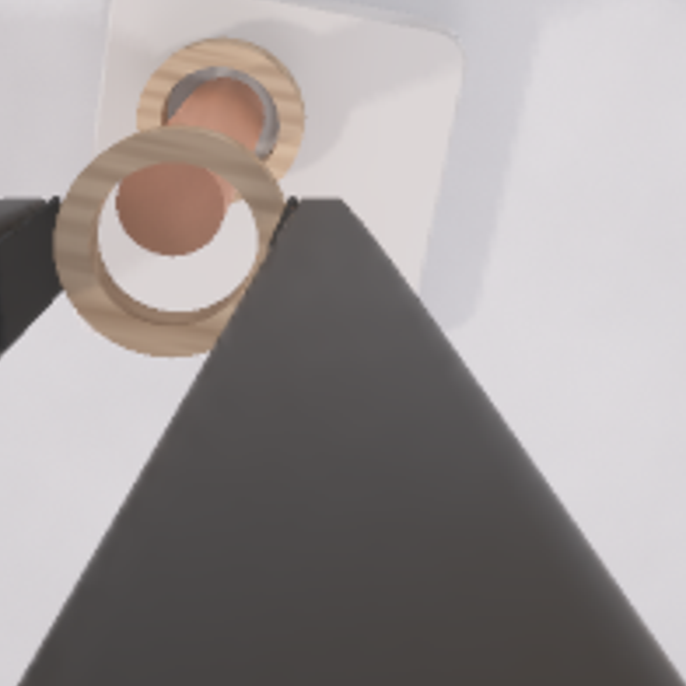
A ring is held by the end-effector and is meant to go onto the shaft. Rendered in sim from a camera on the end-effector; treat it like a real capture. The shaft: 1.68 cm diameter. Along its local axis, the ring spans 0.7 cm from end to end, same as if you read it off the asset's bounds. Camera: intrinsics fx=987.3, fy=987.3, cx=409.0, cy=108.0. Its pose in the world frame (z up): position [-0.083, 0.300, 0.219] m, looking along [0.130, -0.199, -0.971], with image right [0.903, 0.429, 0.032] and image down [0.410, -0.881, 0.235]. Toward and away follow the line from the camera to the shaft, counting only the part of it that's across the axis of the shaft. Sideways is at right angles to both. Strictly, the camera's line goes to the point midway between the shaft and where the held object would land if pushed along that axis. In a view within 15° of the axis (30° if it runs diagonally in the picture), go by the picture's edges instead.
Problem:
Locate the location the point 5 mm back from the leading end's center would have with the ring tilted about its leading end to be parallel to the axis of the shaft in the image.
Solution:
(173, 246)
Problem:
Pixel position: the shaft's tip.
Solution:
(170, 205)
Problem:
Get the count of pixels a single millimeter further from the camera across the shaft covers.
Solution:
6.1
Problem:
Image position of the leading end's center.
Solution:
(179, 234)
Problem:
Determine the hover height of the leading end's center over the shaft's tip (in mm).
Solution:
3.0 mm
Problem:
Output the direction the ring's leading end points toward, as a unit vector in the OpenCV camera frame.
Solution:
[-0.11, -0.09, 0.99]
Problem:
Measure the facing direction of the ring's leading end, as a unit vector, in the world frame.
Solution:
[-0.01, -0.17, -0.99]
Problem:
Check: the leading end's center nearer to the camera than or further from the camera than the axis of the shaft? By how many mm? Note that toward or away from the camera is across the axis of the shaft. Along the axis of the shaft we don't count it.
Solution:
further, 2.1 mm
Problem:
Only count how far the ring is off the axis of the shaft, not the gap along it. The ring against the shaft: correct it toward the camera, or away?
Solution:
toward the camera
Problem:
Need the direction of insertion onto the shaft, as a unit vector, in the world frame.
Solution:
[0.00, 0.00, -1.00]
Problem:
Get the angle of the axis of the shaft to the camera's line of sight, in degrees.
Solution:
22 degrees
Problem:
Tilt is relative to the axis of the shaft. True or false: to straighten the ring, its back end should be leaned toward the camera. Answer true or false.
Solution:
false
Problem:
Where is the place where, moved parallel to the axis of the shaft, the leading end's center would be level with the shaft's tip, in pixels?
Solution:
(183, 227)
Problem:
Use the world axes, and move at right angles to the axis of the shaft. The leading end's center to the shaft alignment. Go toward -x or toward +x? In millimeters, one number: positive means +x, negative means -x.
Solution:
-3.2
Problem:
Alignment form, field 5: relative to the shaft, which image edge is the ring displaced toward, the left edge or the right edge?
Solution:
Right edge
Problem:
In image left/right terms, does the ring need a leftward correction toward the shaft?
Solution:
Yes
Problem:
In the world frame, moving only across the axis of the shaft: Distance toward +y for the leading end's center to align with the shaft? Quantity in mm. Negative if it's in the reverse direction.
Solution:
2.4
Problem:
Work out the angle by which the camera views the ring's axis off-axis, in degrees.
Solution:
14 degrees
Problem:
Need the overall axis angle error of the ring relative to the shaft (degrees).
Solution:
10 degrees
